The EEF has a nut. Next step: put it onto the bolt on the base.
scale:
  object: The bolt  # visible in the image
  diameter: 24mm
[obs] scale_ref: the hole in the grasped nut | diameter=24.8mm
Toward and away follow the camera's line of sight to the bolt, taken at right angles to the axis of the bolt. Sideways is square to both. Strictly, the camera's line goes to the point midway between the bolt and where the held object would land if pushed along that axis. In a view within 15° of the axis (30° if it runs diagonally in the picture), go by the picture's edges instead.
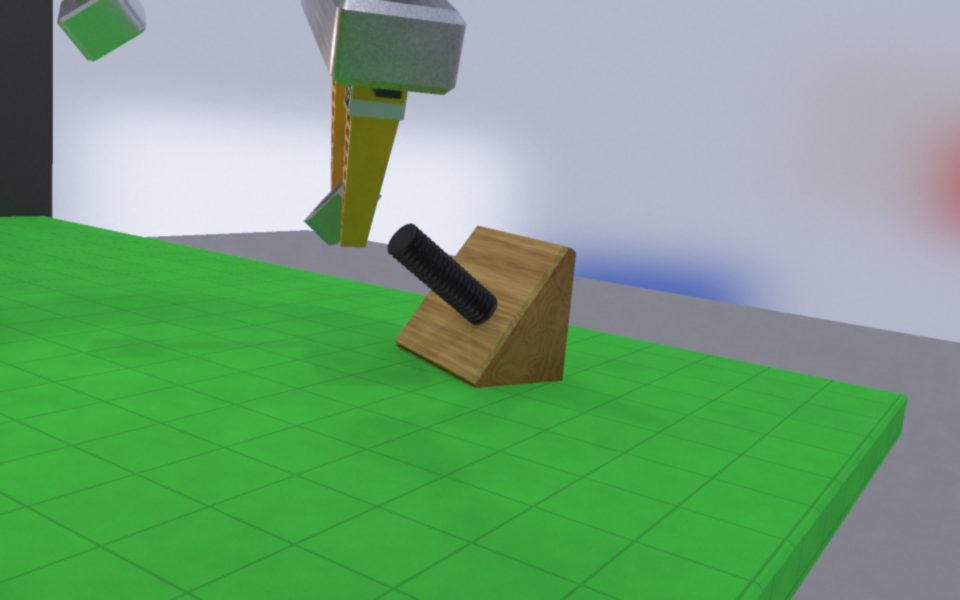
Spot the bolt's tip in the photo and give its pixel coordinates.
(400, 237)
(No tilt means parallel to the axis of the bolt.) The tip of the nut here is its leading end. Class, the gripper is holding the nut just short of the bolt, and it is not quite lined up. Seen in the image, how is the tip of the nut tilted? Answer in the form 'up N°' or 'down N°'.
down 3.8°
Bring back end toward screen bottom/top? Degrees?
Toward screen bottom, 3.8°
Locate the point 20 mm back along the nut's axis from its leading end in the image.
(330, 196)
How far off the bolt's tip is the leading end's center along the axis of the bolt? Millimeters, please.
28.5 mm
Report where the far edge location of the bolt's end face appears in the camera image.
(394, 233)
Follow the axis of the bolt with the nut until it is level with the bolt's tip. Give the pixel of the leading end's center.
(389, 250)
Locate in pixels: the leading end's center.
(355, 221)
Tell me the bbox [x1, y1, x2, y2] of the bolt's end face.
[387, 223, 414, 252]
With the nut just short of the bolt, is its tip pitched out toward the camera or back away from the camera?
Out toward the camera
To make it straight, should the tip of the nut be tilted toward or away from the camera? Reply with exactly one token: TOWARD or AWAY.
AWAY
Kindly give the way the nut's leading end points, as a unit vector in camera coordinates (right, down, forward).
[0.68, 0.68, 0.28]
